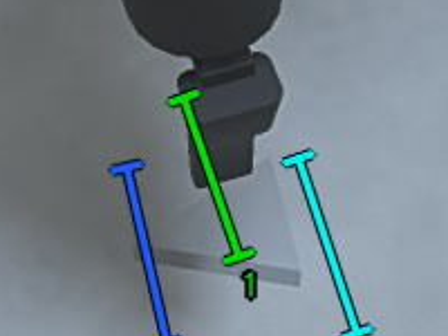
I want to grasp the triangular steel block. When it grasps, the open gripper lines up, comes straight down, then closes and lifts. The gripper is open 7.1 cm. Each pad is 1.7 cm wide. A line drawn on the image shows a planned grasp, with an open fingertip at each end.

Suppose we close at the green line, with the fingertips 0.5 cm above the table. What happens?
A finger hits the triangular steel block on the way in.
